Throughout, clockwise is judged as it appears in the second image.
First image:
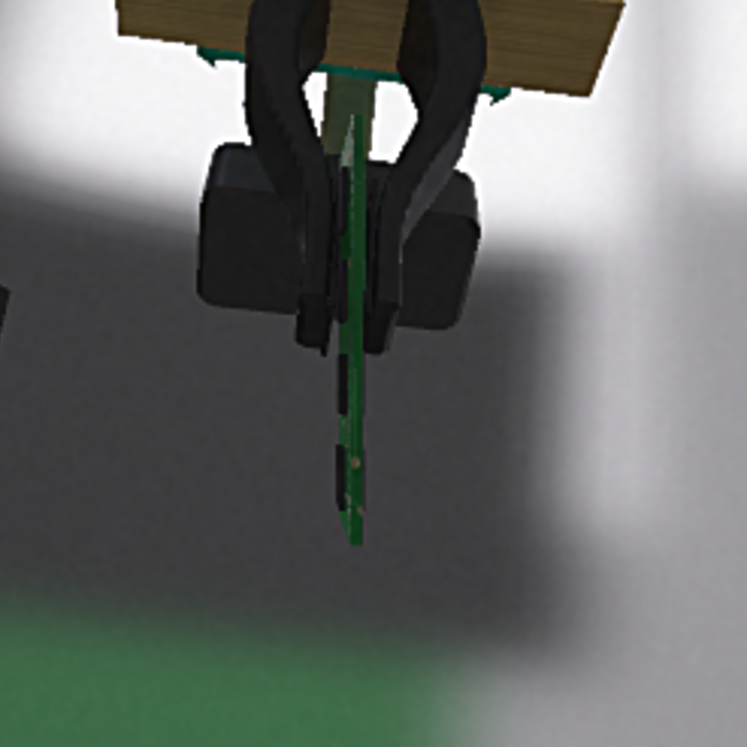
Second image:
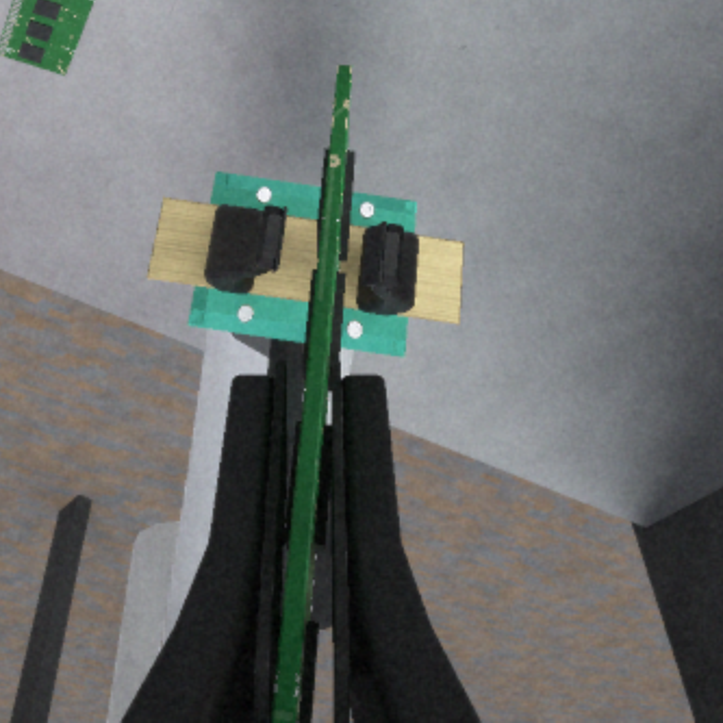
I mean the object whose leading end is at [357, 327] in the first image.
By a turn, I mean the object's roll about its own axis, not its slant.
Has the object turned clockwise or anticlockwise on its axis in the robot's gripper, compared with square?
clockwise
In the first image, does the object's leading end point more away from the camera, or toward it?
toward
